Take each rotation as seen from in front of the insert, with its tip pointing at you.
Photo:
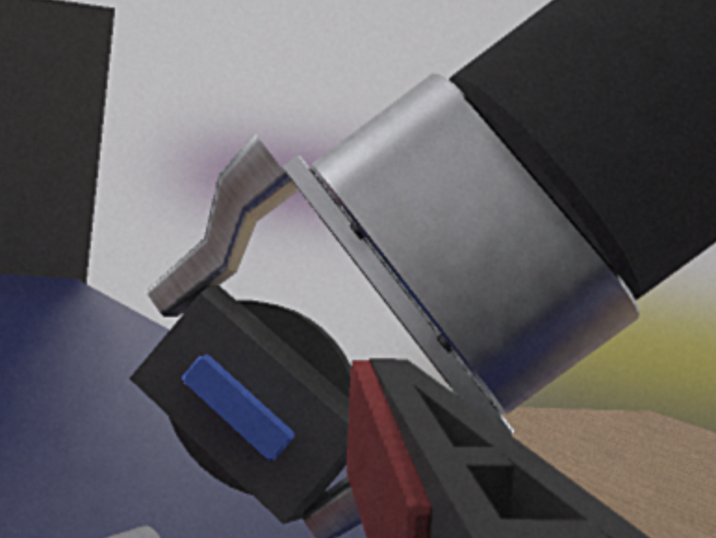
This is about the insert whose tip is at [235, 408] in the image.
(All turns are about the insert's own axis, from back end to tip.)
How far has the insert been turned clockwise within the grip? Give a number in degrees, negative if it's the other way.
-13
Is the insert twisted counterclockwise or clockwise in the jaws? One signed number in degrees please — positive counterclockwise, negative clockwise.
13
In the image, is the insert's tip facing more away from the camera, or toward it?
Toward
